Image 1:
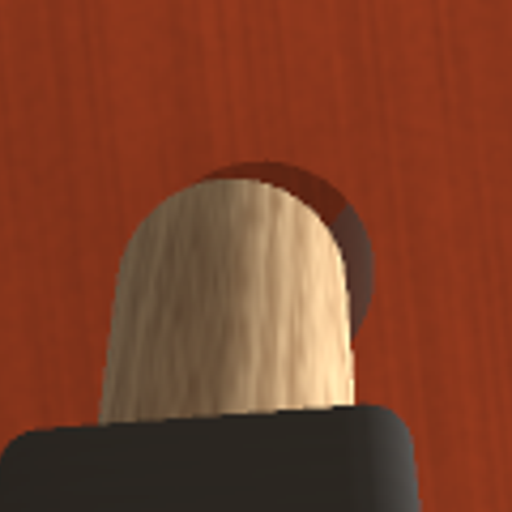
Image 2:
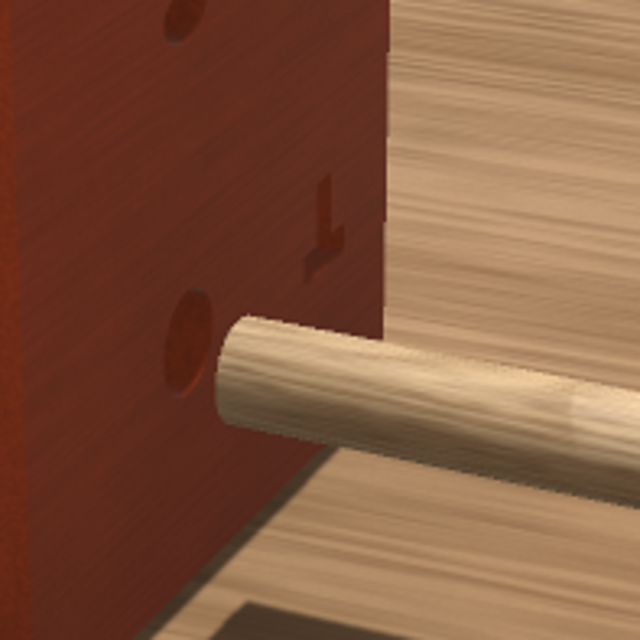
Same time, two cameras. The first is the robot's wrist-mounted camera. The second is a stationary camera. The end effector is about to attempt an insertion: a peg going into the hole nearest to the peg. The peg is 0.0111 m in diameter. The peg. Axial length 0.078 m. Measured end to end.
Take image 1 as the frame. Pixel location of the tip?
(231,292)
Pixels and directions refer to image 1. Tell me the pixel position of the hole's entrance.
(260,274)
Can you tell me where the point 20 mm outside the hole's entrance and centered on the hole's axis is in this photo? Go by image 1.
(260,420)
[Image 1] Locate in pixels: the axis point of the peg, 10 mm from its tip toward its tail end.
(229,365)
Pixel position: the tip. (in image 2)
(239,369)
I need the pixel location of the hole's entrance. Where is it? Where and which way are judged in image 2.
(188,342)
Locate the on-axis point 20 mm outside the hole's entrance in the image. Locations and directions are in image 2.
(368,378)
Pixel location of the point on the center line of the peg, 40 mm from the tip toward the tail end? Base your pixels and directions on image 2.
(614,445)
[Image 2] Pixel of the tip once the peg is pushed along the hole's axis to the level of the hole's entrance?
(183,358)
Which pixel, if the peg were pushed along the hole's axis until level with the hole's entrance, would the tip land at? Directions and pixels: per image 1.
(232,251)
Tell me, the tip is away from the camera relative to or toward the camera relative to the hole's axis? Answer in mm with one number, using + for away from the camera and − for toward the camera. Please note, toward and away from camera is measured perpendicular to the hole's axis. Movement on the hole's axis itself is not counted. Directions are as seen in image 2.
-0.6
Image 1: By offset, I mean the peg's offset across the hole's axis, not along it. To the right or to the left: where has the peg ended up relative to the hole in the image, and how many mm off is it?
To the left, 1.4 mm
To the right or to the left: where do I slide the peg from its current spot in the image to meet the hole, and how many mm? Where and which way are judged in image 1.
To the right, 1.4 mm
